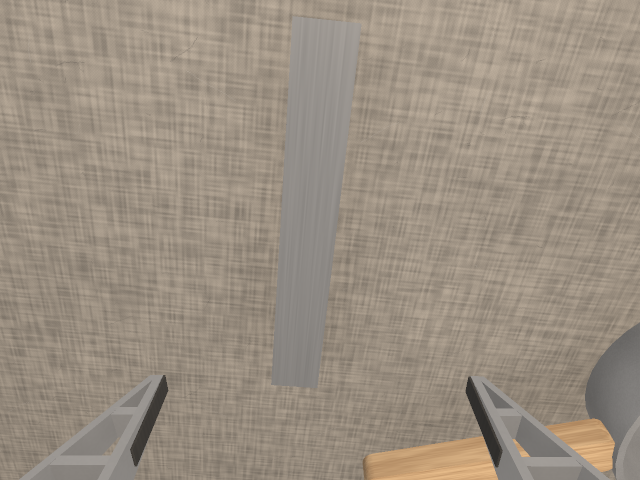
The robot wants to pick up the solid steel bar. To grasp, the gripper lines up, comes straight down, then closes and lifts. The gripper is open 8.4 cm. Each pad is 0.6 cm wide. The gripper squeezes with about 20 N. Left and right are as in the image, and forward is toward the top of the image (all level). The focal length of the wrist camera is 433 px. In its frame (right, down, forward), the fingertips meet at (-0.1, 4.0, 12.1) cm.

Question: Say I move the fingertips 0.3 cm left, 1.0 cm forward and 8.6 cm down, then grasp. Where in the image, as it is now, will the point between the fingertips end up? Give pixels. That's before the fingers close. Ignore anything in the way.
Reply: (310, 224)

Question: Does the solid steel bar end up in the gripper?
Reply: Yes.
